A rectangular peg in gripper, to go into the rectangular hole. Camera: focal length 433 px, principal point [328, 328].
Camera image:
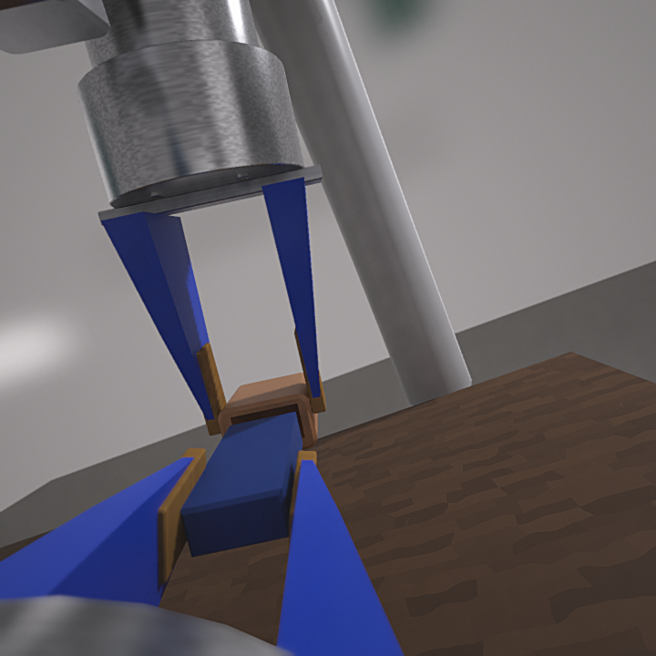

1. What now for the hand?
It's lined up and straight, so push it straight in.
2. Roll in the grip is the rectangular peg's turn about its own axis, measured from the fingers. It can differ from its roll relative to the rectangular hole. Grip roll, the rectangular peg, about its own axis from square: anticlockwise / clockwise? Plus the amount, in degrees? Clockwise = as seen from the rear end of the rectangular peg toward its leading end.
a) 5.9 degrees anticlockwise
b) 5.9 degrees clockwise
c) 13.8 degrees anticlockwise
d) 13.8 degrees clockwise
c
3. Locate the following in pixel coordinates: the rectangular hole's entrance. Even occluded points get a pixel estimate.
[267, 427]
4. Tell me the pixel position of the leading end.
[266, 433]
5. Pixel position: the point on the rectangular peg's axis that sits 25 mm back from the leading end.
[258, 456]
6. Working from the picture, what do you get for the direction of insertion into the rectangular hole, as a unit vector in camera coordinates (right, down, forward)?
[-0.02, -0.12, 0.99]
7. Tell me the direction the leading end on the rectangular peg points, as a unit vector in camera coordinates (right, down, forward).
[-0.02, -0.12, 0.99]
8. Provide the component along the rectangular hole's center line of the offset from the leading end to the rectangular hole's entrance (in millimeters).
7
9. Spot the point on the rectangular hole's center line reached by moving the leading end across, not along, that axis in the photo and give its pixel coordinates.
[266, 432]
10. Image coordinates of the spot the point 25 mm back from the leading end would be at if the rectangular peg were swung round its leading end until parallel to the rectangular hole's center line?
[258, 456]
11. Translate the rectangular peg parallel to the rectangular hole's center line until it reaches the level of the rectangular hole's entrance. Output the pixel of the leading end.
[268, 428]
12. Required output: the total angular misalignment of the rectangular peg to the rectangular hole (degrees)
0.0
